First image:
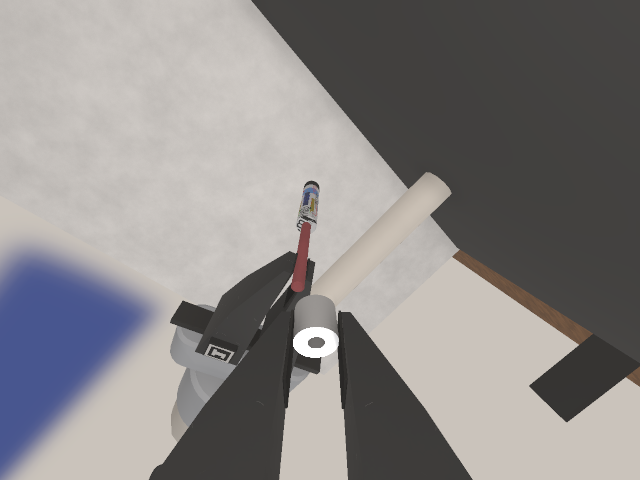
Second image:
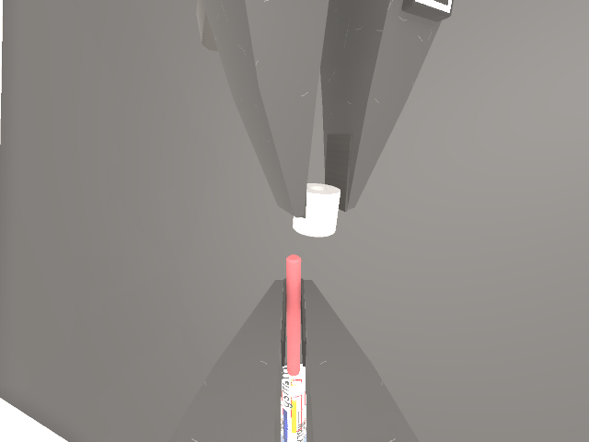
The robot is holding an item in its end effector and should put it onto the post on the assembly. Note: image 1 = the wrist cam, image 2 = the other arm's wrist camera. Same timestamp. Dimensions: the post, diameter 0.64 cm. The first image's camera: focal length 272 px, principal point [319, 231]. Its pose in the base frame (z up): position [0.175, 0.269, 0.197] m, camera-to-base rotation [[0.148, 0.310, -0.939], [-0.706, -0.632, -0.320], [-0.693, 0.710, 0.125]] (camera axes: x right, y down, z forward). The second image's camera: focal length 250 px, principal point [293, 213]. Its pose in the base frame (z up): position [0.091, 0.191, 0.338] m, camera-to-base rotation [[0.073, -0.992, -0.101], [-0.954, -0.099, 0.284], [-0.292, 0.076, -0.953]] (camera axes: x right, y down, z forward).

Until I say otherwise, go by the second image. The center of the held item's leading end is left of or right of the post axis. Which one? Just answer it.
right
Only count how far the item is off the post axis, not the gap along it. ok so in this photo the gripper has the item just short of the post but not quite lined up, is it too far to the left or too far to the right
too far to the right
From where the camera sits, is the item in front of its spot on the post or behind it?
behind
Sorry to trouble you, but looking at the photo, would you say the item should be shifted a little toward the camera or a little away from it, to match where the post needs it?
toward
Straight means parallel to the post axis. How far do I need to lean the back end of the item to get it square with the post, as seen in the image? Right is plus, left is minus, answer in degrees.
-4°
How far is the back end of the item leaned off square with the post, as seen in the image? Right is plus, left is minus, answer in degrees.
4°
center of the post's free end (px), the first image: [297, 288]
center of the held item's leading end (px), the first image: [315, 309]
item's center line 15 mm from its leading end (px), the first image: [316, 338]
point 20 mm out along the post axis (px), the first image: [292, 320]
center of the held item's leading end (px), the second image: [313, 228]
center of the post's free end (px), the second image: [293, 257]
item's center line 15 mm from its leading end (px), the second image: [317, 193]
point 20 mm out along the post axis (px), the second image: [293, 212]
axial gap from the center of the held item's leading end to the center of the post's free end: 12.0 mm
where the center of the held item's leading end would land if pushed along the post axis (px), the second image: [313, 254]
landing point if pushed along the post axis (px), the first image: [316, 291]
